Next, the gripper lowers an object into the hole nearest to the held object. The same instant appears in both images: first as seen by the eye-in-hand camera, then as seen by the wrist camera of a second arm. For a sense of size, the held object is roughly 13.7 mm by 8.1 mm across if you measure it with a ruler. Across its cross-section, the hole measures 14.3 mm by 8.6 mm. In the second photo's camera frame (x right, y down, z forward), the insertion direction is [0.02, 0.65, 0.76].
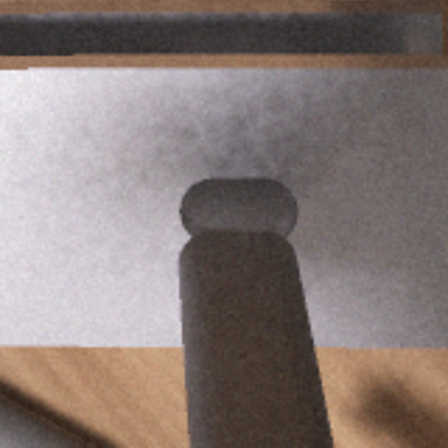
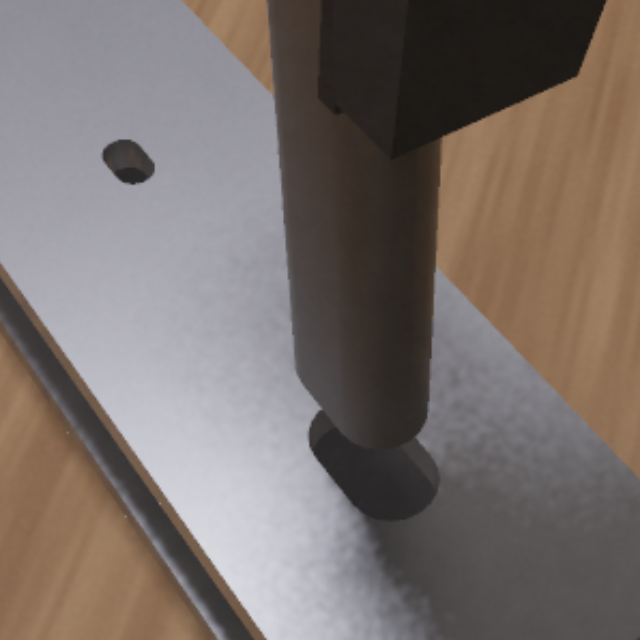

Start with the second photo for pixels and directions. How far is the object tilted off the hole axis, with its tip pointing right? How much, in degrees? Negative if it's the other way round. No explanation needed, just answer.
-1
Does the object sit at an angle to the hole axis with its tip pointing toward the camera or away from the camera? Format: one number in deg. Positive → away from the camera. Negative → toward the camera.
+2
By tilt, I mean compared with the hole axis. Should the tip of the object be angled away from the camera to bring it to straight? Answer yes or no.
no
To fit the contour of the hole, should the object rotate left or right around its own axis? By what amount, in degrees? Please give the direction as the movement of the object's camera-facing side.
0°
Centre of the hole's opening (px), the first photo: (238, 211)
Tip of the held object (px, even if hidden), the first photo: (237, 260)
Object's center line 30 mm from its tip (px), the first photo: (257, 415)
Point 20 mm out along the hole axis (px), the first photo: (244, 297)
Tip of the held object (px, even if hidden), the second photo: (360, 390)
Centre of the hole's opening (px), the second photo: (373, 456)
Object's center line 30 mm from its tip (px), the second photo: (357, 157)
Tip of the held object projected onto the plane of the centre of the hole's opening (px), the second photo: (363, 456)
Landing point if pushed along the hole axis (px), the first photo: (234, 217)
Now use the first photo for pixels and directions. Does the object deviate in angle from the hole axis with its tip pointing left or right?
Left
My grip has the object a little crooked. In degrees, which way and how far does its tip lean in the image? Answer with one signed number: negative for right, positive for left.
2°
